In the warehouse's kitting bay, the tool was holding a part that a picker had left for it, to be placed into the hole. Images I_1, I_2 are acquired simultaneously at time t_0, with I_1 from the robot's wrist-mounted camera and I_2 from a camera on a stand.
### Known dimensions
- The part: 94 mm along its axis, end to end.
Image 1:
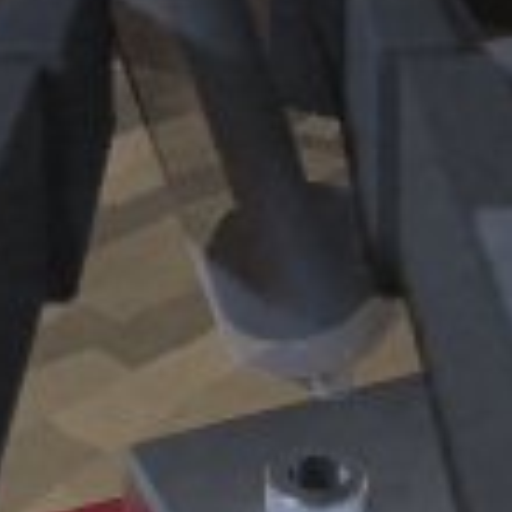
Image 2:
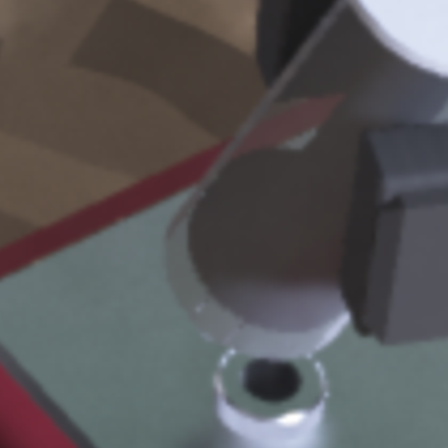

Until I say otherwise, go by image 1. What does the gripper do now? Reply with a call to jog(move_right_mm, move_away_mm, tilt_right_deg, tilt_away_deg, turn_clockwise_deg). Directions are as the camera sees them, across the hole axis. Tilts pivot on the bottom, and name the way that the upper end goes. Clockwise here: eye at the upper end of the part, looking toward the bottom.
jog(-2.2, -6.1, 14, 15, 0)
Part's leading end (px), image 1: [335, 384]
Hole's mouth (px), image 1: [316, 473]
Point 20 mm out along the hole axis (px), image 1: [315, 305]
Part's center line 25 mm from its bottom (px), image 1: [278, 213]
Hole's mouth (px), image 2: [271, 379]
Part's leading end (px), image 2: [215, 323]
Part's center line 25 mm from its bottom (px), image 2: [306, 210]
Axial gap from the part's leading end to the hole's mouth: 7.1 mm
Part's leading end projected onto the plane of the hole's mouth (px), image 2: [209, 368]
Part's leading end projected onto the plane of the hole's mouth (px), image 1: [336, 442]
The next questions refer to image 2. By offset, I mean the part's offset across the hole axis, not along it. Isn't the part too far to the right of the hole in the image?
No
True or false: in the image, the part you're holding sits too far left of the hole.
True
